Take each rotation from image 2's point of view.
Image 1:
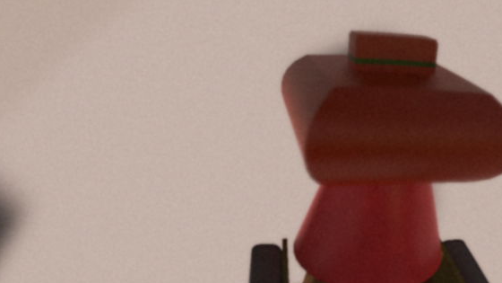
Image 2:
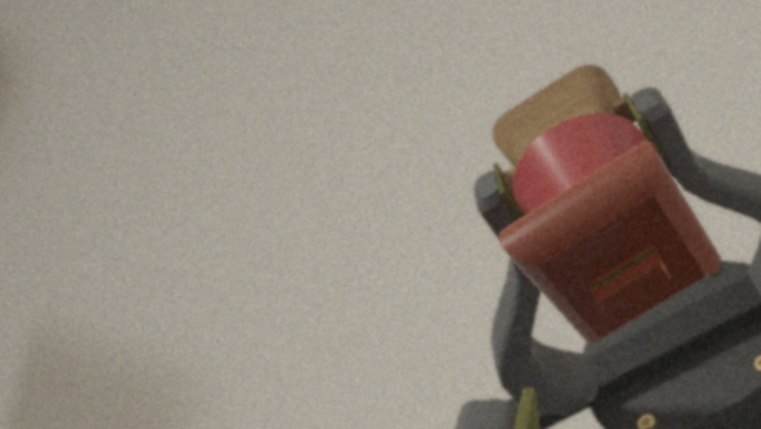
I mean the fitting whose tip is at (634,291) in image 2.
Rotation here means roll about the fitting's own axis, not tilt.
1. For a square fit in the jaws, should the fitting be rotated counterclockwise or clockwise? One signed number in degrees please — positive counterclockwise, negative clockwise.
-4
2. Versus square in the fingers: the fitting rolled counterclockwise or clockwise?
counterclockwise
